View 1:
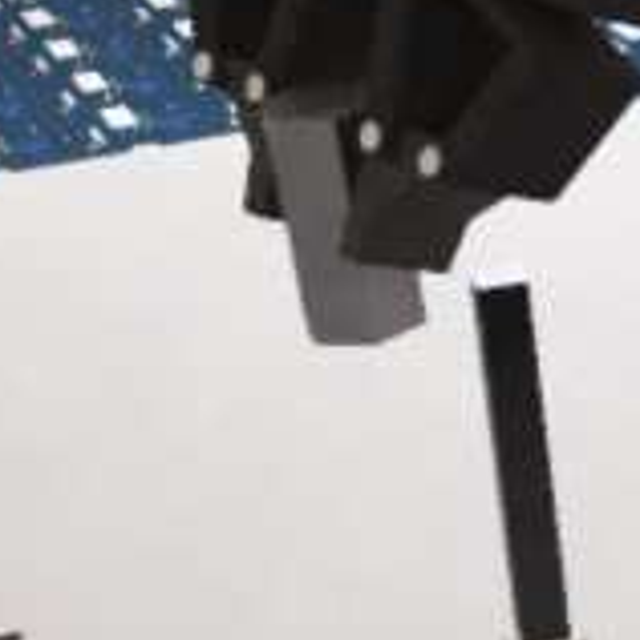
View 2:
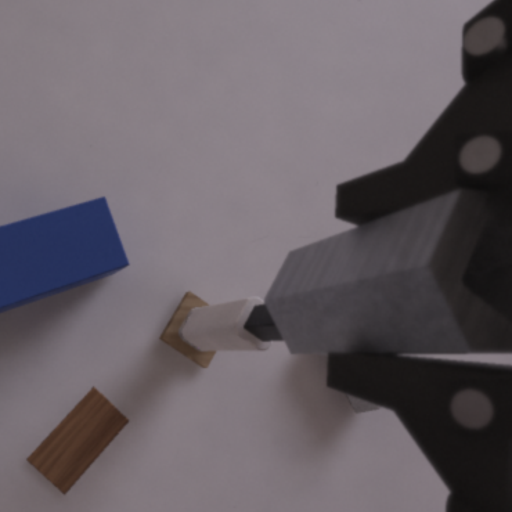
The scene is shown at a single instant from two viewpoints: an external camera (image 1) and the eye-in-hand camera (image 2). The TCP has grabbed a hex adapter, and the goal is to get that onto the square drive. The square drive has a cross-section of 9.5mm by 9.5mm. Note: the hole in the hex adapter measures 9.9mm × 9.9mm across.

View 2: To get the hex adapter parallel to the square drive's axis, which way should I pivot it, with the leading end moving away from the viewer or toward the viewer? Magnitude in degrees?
Toward, 2°

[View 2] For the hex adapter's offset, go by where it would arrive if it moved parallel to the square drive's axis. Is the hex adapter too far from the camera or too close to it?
Too close to the camera, by 30 mm.

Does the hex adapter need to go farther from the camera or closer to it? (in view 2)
Farther from the camera, by 30 mm.

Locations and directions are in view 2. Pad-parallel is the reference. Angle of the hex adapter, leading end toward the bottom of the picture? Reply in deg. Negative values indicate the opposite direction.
5
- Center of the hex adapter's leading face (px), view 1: [365, 322]
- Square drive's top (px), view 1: [498, 275]
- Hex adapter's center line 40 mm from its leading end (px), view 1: [324, 103]
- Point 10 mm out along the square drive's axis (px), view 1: [491, 224]
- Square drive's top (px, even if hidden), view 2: [433, 306]
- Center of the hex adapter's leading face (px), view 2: [315, 303]
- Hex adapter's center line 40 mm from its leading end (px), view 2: [498, 272]
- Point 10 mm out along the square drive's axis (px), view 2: [473, 302]
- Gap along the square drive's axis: 2 mm
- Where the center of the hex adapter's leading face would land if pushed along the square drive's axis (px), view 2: [310, 304]
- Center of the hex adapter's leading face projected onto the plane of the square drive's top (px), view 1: [367, 331]

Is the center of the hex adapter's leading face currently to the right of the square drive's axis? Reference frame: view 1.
No

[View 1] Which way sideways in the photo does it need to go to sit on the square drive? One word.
right
